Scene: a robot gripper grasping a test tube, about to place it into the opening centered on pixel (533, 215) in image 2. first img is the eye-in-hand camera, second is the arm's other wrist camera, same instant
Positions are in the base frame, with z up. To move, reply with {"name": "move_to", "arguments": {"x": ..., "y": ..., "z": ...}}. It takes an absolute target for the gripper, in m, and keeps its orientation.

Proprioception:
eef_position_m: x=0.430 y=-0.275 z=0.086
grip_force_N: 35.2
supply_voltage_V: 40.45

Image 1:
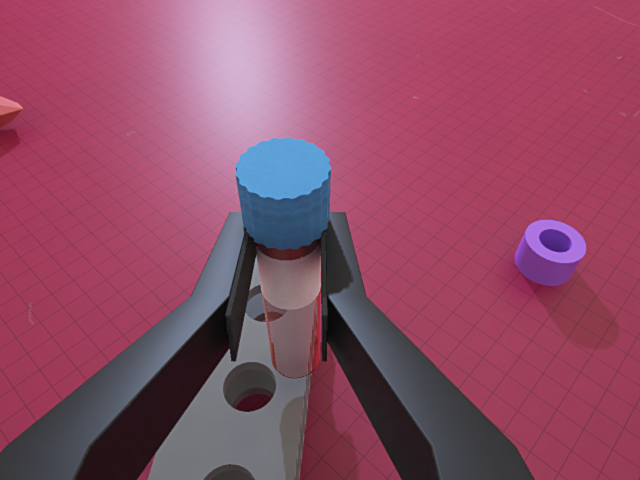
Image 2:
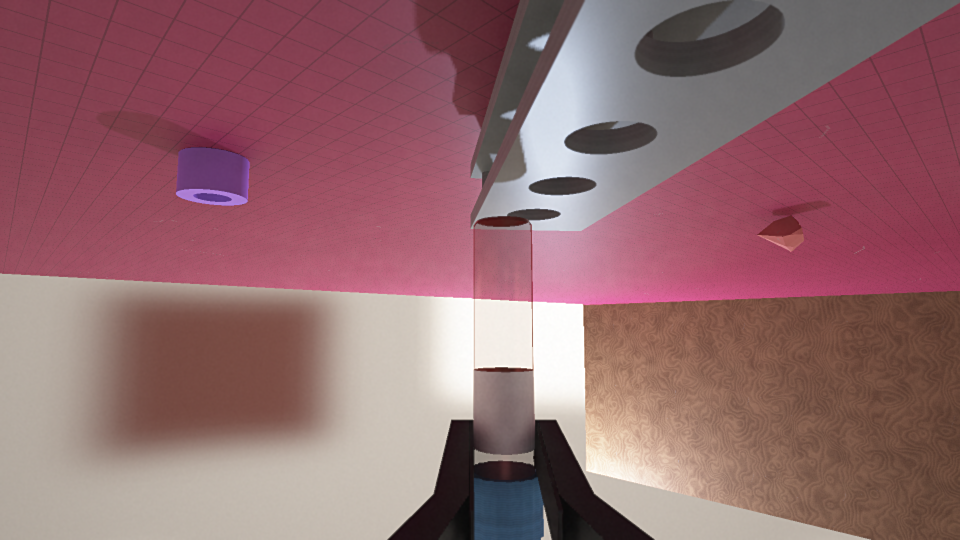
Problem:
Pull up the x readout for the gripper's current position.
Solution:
0.430 m
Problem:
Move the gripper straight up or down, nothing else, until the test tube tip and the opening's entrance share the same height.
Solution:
{"name": "move_to", "arguments": {"x": 0.430, "y": -0.275, "z": 0.079}}
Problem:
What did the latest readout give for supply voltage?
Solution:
40.45 V
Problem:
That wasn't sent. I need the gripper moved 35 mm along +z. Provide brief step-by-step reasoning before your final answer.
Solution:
Now at x=0.430 y=-0.275 z=0.086
Move by x=0.000 y=0.000 z=0.035
x: 0.430 + 0.000 = 0.430
y: -0.275 + 0.000 = -0.275
z: 0.086 + 0.035 = 0.121
So: {"name": "move_to", "arguments": {"x": 0.430, "y": -0.275, "z": 0.121}}
